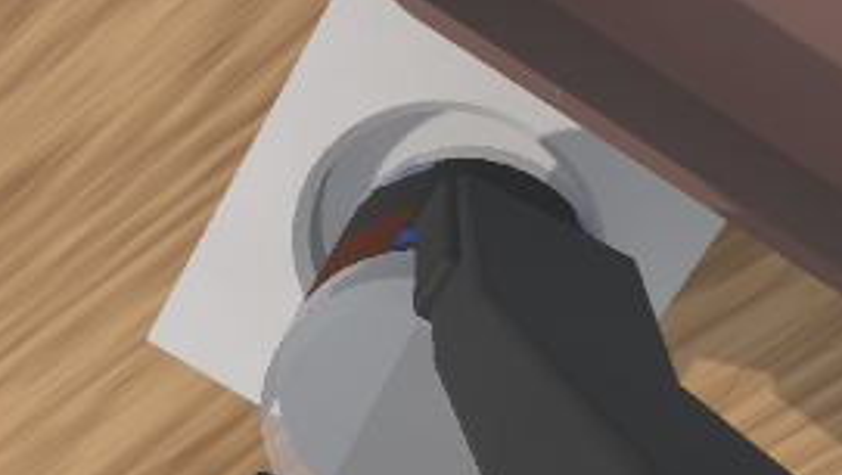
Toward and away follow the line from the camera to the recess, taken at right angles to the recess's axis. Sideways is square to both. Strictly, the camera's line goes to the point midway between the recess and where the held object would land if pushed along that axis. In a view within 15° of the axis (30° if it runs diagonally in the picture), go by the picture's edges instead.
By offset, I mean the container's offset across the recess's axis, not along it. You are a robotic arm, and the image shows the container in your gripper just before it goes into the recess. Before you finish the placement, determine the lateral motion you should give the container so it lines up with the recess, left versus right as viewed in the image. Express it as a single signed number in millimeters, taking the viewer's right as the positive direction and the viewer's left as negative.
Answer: -4.3 mm

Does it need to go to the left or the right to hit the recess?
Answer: left

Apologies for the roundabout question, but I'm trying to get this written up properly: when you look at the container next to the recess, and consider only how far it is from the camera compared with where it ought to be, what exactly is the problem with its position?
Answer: It's too close to the camera

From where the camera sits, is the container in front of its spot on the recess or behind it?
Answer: in front

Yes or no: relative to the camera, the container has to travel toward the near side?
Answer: No
